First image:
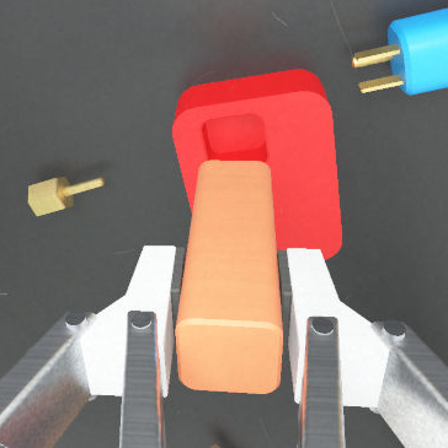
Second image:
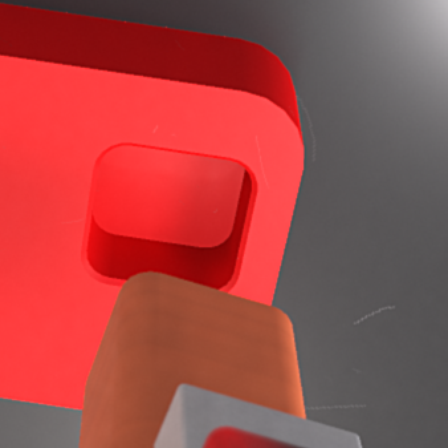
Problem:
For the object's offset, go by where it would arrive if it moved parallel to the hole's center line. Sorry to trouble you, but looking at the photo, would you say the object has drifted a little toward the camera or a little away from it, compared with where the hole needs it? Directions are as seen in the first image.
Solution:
toward

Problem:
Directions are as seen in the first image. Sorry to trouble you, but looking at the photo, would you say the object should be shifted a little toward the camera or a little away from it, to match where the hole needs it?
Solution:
away

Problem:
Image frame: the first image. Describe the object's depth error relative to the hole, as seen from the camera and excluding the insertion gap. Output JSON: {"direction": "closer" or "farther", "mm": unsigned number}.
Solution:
{"direction": "closer", "mm": 4}

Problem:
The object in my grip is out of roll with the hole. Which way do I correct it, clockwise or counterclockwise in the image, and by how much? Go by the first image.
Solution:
Counterclockwise, by 9°.
